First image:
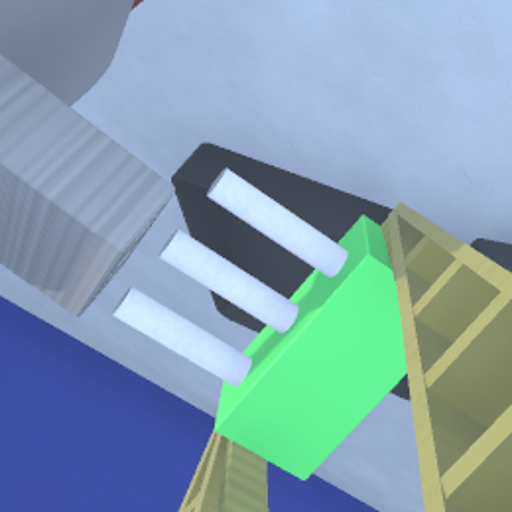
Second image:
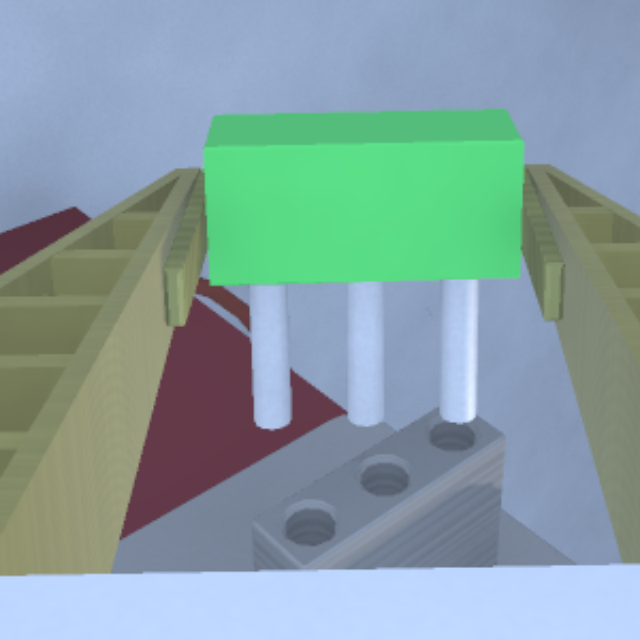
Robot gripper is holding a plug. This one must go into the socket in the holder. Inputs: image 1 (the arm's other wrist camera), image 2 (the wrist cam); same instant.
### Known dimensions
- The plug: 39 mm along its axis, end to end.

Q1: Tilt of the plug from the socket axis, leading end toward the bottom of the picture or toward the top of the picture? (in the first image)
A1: down
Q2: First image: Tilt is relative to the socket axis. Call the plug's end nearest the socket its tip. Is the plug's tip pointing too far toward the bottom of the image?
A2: Yes
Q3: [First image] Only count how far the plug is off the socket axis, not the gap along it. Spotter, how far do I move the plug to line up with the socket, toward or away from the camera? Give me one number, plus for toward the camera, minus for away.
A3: +5 mm
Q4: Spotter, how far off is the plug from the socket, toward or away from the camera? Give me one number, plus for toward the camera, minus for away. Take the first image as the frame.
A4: -5 mm
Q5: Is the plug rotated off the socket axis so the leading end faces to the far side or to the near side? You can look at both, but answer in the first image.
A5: near side
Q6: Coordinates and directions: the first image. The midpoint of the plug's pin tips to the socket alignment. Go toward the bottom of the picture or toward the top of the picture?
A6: down
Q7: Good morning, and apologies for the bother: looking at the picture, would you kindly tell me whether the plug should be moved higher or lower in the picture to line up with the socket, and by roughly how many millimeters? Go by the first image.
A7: Lower, by 6 mm
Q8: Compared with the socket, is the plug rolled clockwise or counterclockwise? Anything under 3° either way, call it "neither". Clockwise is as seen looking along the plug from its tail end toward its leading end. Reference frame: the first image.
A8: clockwise
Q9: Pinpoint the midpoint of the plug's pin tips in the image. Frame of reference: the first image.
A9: [168, 242]
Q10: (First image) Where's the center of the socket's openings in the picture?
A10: [122, 260]
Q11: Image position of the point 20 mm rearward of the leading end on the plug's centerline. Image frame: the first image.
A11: [279, 313]
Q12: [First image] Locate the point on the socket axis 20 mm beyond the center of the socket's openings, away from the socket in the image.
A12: [240, 348]
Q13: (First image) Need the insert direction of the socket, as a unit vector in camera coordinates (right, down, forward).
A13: [-0.77, -0.63, -0.14]
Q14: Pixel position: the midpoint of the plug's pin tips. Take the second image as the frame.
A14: [365, 416]
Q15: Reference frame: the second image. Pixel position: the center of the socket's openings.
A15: [384, 474]
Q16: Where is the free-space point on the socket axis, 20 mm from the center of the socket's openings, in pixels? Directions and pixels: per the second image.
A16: [387, 342]
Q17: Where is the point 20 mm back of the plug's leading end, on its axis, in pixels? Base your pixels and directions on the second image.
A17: [364, 274]
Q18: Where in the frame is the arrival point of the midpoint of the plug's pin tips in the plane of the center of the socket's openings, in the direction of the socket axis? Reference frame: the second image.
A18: [365, 435]
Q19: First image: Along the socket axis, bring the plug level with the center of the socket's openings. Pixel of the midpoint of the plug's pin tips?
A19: [150, 229]
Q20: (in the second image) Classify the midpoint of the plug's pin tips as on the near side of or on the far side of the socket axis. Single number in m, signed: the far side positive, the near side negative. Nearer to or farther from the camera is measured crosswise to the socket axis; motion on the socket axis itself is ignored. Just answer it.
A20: 0.007
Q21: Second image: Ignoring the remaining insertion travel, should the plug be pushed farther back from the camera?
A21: No.
